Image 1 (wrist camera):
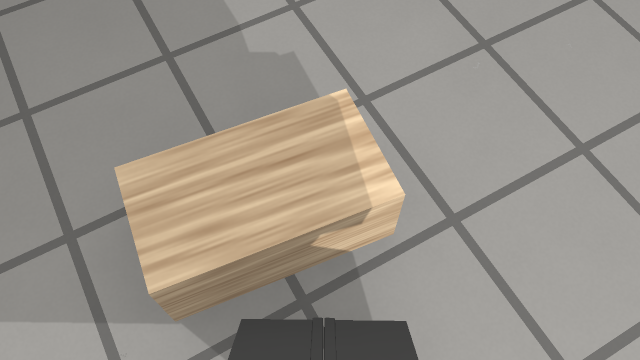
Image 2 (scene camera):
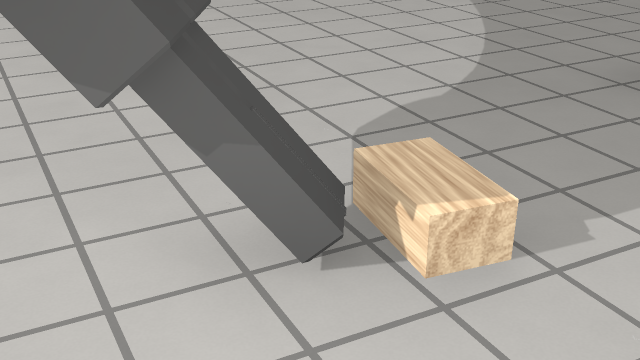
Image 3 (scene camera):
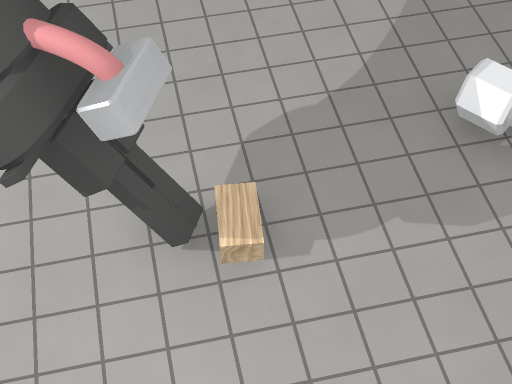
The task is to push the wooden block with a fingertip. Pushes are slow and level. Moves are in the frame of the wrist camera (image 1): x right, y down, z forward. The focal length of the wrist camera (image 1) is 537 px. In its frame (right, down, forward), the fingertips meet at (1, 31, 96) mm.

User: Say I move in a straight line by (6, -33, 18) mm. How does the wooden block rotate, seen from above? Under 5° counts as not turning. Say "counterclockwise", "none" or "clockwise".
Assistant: counterclockwise
